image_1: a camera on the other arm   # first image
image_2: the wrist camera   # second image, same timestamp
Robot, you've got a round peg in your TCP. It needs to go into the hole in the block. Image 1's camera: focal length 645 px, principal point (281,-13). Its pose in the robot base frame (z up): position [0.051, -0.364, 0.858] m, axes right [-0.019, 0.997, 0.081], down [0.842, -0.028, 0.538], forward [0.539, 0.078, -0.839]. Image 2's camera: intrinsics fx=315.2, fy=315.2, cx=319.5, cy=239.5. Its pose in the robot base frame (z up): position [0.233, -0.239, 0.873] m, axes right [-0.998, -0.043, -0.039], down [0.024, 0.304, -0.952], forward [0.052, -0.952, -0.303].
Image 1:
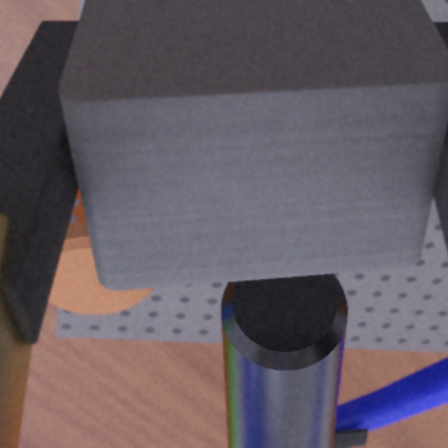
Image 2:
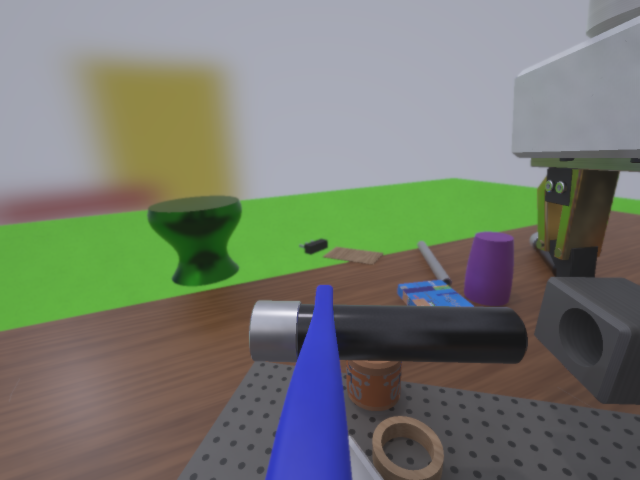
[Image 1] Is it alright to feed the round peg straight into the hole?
Yes. It's lined up and straight, so slide it straight in.
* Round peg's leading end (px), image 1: (284,299)
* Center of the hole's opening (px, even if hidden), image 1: (289,196)
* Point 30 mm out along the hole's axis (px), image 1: (285,311)
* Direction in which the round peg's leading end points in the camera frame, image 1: [0.02, -0.86, -0.51]
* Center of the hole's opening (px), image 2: (579,336)
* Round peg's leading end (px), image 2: (514,334)
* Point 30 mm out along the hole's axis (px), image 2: (505,335)
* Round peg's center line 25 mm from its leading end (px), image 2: (453,333)
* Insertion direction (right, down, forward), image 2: [1.00, 0.01, -0.04]
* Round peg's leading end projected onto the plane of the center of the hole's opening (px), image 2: (578,336)
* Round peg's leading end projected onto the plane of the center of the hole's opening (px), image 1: (287,196)
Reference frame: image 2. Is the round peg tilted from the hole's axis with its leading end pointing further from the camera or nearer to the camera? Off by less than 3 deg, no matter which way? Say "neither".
neither
